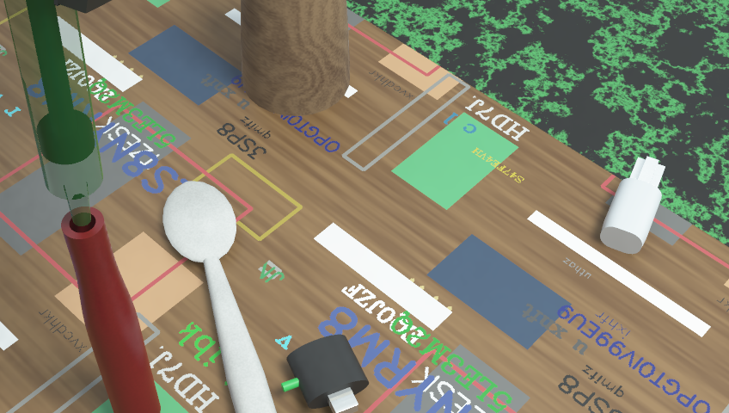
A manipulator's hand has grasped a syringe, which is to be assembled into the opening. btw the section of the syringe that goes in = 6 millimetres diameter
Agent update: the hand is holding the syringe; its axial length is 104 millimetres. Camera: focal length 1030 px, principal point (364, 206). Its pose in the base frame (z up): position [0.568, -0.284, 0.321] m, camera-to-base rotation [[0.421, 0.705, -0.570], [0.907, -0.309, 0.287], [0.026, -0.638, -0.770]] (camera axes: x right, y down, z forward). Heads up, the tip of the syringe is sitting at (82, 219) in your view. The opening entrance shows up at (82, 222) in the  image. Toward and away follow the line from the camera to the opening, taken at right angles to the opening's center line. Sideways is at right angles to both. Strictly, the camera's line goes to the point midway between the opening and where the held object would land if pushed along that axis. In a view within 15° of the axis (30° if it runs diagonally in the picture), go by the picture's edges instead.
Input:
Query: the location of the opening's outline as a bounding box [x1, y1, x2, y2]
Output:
[69, 212, 95, 232]

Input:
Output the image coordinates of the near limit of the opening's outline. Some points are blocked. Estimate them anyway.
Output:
(85, 232)

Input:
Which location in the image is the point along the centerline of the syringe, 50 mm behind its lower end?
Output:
(55, 82)

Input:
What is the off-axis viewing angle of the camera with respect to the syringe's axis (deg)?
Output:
40°

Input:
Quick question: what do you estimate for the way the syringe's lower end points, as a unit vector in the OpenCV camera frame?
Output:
[-0.09, 0.64, 0.77]

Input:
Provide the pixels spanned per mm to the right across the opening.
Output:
3.9

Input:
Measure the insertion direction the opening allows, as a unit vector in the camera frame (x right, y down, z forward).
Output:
[-0.03, 0.64, 0.77]

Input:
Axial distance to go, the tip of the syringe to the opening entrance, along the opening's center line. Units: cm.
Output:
0.16 cm

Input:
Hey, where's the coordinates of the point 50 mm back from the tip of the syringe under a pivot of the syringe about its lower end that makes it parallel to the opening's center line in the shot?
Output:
(41, 82)

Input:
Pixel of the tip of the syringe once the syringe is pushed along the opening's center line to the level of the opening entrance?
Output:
(83, 223)

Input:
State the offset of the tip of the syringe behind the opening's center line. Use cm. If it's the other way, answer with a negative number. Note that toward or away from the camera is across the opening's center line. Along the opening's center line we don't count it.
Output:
-0.02

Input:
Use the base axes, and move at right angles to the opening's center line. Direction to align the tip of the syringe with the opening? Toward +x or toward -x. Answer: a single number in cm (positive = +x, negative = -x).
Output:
-0.03

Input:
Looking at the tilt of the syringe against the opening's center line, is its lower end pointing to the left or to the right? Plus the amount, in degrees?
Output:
Left, 3°

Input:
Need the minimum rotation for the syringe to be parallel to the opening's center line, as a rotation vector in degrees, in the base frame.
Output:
[3, -2, 0]

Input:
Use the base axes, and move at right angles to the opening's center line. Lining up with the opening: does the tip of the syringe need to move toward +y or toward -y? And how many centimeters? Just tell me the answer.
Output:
-y, 0.01 cm

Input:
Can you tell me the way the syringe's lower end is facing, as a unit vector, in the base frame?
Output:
[-0.03, -0.06, -1.00]

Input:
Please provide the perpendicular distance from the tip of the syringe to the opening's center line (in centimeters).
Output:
0.03 cm
